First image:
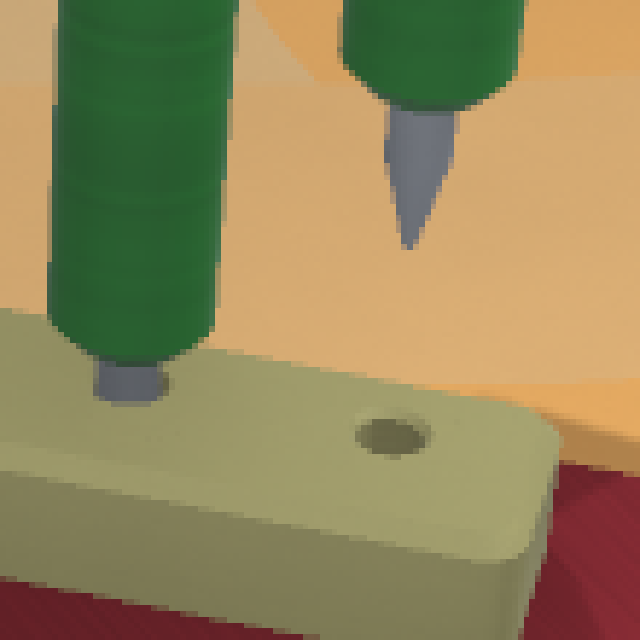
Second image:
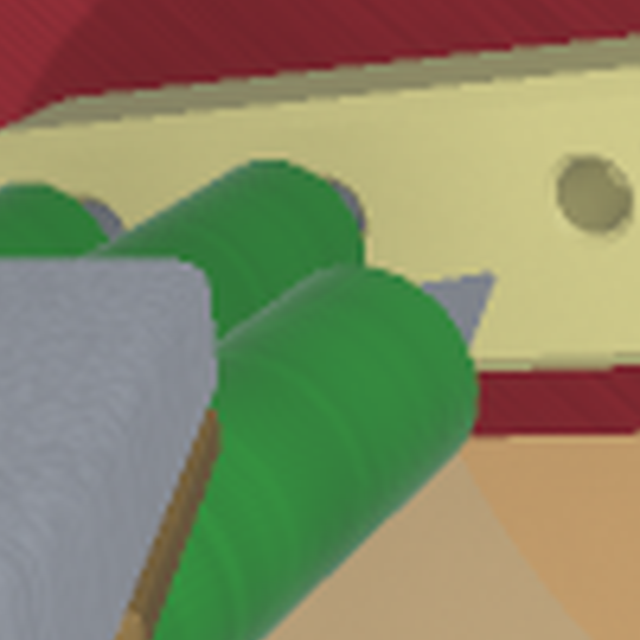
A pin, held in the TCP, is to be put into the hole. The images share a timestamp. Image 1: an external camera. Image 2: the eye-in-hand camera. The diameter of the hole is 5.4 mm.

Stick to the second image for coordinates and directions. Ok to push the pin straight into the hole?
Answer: Yes. It's lined up and straight, so push it straight in.
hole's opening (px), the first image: (389,431)
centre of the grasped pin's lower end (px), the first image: (408,248)
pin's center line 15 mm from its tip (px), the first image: (428,62)
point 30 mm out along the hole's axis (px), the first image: (427,70)
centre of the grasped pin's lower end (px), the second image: (490,278)
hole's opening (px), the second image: (588,199)
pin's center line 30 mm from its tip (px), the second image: (236,486)
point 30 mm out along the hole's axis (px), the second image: (382,369)
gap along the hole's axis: 16 mm
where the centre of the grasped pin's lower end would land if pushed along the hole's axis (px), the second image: (587,198)
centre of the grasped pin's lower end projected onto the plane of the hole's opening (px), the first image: (389,430)
